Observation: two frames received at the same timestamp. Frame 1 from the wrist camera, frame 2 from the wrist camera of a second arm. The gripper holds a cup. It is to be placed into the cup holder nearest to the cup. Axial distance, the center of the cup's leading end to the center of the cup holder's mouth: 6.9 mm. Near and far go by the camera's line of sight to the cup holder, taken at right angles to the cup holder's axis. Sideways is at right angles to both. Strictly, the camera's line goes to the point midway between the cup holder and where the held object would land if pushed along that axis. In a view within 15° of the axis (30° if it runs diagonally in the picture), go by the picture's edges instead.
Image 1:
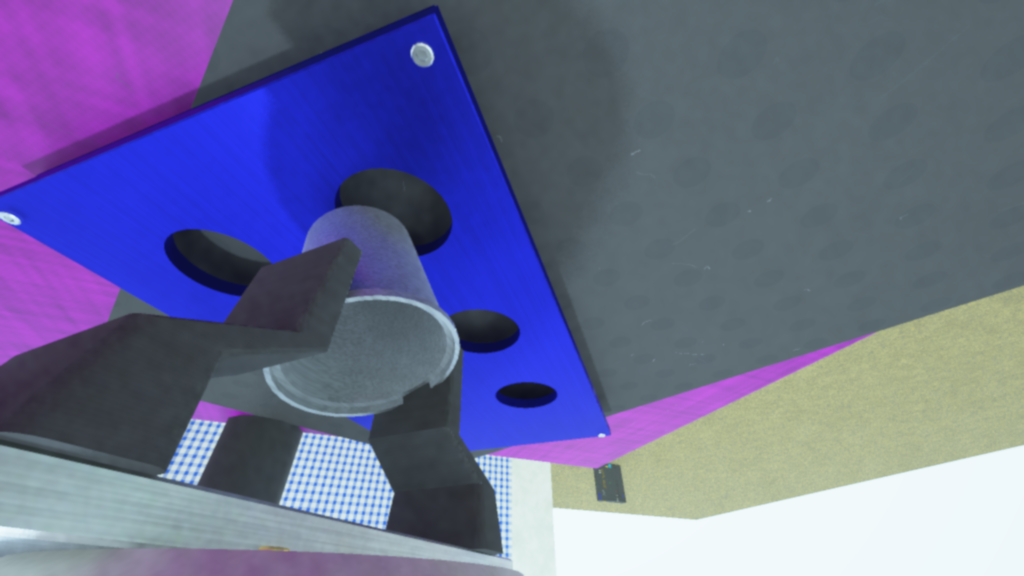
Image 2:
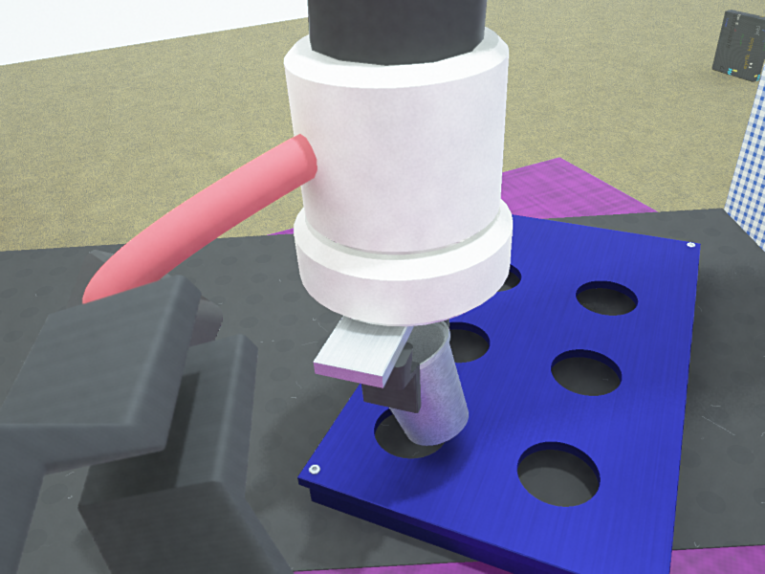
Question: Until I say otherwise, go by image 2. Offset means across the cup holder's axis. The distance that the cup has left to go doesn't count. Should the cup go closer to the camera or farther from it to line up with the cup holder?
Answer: Farther
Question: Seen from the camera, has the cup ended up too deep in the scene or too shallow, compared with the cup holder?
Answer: Too shallow
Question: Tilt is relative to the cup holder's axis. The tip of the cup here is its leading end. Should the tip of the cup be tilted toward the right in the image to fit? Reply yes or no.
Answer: no
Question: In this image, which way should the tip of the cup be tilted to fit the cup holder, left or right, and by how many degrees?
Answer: Left, 19 degrees
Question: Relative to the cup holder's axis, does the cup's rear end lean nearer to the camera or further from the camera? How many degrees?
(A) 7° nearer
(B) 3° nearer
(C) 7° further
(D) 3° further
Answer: C
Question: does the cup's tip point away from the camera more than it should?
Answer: no
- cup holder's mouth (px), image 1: (394, 217)
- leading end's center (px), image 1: (360, 249)
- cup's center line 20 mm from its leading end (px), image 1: (364, 294)
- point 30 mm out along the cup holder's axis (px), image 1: (371, 299)
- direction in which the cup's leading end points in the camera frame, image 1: [-0.31, -0.65, 0.69]
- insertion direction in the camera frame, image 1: [0.00, -0.77, 0.63]
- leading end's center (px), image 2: (437, 421)
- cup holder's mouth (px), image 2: (411, 429)
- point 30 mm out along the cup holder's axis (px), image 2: (409, 379)
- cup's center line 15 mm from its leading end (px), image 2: (425, 395)
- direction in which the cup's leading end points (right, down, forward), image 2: [0.36, 0.83, 0.43]
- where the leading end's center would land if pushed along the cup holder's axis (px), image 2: (437, 432)
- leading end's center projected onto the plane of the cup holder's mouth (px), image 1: (366, 233)
